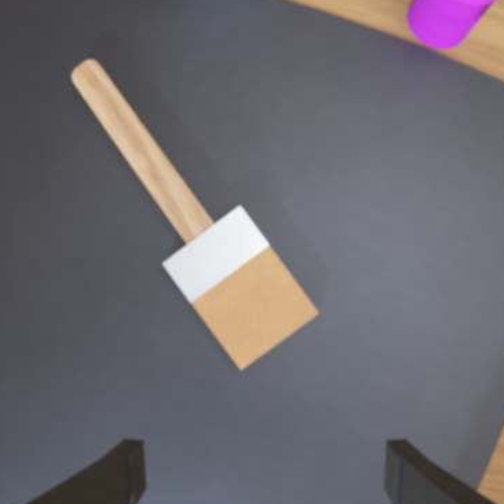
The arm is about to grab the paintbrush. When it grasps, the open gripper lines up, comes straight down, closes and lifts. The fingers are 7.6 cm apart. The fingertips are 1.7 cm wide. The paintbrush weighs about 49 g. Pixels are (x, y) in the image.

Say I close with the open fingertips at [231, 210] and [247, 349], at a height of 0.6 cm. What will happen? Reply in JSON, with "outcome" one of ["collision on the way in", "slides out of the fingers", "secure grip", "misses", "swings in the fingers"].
{"outcome": "collision on the way in"}
